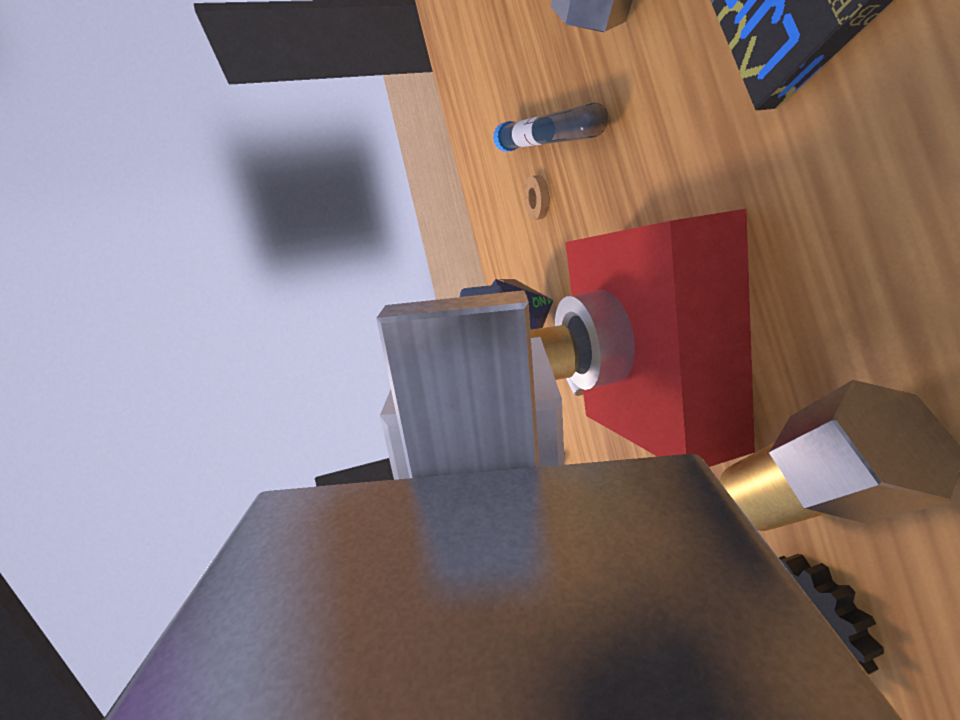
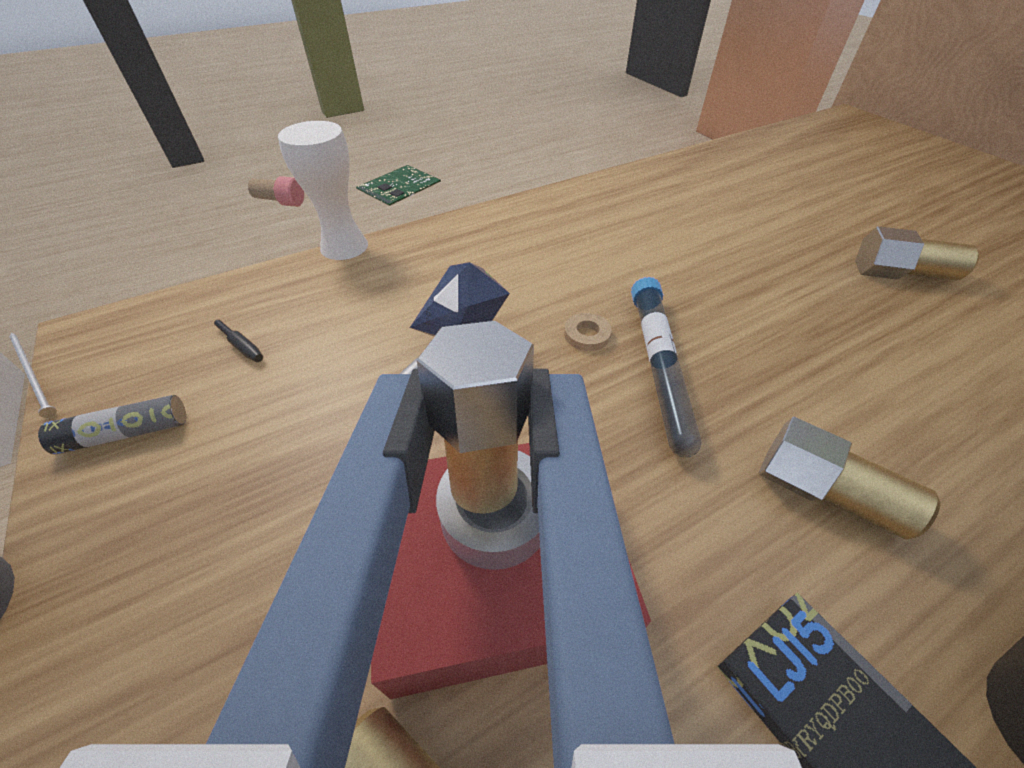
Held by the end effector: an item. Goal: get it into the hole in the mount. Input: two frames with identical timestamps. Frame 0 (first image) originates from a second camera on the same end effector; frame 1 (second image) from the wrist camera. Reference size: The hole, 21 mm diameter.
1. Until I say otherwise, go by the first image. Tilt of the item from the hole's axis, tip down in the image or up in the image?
Down
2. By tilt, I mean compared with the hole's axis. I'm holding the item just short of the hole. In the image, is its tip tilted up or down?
Down
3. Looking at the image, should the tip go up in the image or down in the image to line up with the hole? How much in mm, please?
2.4 mm up
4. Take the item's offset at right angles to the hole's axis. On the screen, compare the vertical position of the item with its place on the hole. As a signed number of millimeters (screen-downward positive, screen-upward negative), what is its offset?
+2.4 mm
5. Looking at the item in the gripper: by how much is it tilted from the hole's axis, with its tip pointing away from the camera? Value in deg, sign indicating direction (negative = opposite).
-7
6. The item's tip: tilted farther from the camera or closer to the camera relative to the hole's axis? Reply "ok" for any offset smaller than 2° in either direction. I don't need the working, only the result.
Closer
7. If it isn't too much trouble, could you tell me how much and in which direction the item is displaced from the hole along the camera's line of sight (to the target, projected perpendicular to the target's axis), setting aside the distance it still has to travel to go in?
2.6 mm away from the camera
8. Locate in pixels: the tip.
[570, 350]
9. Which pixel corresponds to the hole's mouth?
[575, 343]
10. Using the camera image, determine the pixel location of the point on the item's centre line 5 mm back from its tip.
[558, 352]
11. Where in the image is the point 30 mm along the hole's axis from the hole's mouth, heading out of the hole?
[502, 359]
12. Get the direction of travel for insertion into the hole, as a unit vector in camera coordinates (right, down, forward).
[0.95, -0.21, 0.23]
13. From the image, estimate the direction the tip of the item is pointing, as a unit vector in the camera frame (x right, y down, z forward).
[0.98, -0.15, 0.10]
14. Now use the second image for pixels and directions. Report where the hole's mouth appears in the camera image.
[494, 495]
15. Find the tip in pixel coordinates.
[484, 488]
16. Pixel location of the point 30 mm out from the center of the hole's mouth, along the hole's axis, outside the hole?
[491, 439]
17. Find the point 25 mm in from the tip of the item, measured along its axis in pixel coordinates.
[481, 433]
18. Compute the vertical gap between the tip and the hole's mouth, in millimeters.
1.4
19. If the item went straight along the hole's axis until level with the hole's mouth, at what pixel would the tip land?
[484, 491]
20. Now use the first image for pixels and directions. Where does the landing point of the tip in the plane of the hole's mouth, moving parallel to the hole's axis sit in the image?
[574, 349]
